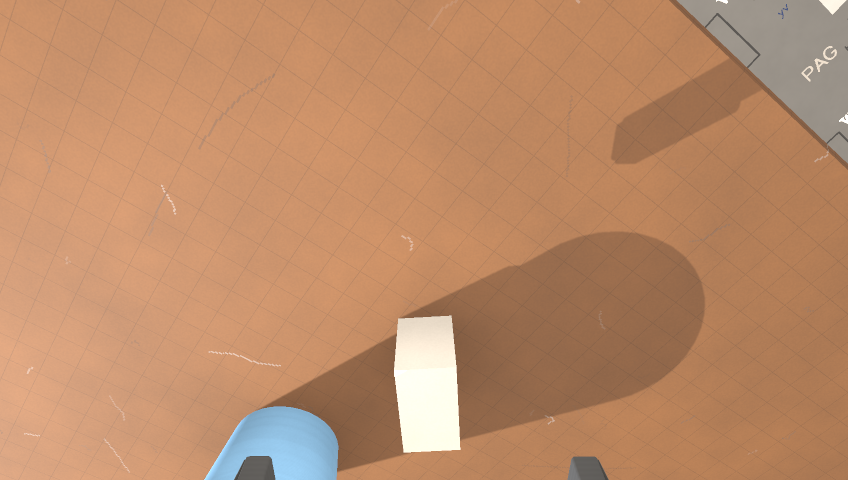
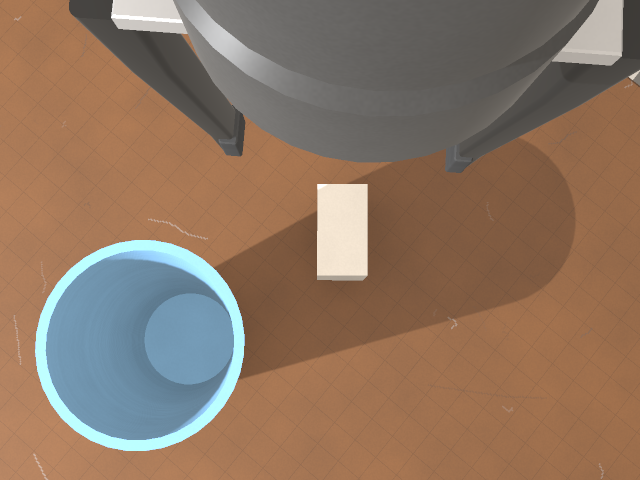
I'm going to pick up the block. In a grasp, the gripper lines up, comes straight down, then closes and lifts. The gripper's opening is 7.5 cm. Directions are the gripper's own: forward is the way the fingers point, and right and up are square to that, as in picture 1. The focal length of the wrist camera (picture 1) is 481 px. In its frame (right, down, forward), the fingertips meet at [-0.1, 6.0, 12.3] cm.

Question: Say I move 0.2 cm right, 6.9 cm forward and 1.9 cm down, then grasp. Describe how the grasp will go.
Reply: It's held firmly, and lifts cleanly.

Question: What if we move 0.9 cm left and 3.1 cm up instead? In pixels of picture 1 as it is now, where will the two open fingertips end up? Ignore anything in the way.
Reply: [218, 381] and [545, 381]

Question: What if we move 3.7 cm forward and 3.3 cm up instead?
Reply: [295, 288] and [548, 288]
